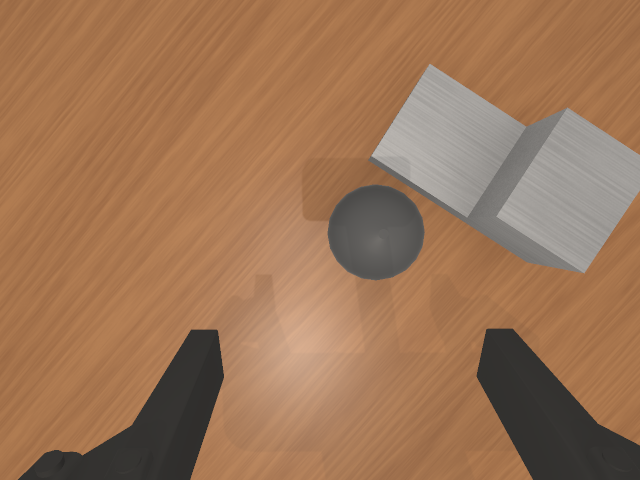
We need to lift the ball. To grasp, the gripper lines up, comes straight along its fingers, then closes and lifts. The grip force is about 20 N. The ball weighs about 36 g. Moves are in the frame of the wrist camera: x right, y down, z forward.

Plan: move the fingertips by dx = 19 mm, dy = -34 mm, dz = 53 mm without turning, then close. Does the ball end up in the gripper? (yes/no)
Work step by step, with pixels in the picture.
Open fingertips: [292, 244] and [471, 244]
Their height above the table: 42 mm
Way in: clear.
The fingers overlap it by 6 mm from their tips.
They meet a corner or a slope.
That's too steep for friction to hold.
Answer: no
